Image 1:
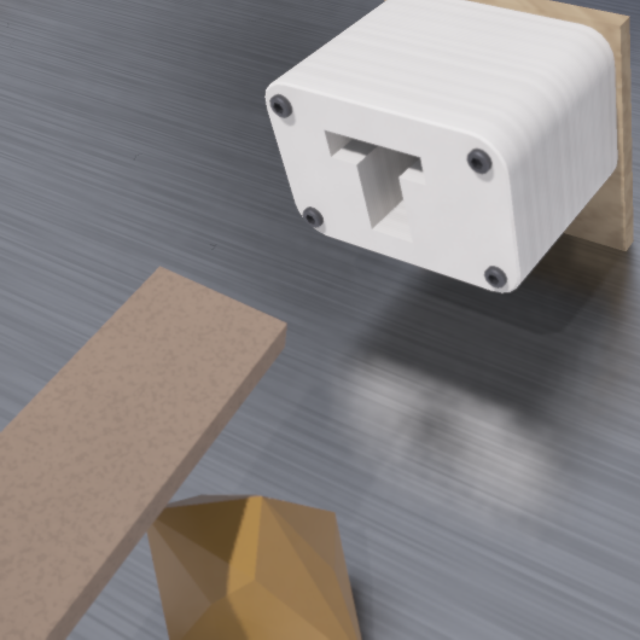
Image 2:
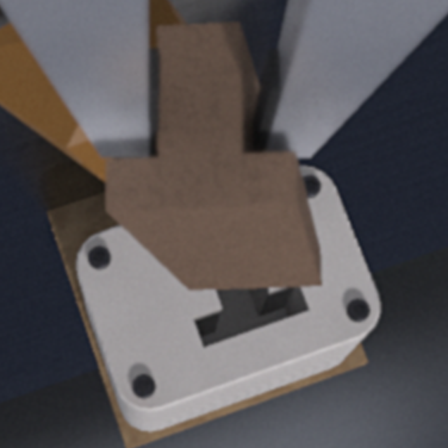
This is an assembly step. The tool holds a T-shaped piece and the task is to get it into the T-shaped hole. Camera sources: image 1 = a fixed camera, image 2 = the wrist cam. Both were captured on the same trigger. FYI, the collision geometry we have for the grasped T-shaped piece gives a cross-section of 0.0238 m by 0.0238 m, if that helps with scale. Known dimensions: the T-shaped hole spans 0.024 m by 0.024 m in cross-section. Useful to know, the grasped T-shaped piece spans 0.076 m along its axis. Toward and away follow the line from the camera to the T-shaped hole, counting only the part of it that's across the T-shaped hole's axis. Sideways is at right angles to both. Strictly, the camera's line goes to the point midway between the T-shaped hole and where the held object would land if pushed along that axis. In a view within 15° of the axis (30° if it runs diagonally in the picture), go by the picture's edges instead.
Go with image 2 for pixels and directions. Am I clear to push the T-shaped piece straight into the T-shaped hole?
No. Swing the T-shaped piece's rear end 9° to the right and 4° toward the top of the picture, pivoting on its leading end. Turn it 19° anticlockwise, as seen from its rear end. Then push it straight in.
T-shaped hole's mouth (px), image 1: x=381, y=191
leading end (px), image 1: x=222, y=337
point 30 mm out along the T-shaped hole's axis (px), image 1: x=287, y=278
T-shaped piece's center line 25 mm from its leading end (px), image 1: x=134, y=444
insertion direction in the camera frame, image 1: [0.47, -0.60, 0.64]
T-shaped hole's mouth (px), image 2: x=237, y=276
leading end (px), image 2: x=253, y=222
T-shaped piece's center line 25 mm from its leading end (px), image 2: x=239, y=194
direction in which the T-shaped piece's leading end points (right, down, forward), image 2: [0.11, 0.21, 0.97]
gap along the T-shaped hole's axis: 47.4 mm
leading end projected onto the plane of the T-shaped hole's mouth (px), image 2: x=237, y=276
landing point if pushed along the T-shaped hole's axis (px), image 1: x=381, y=191
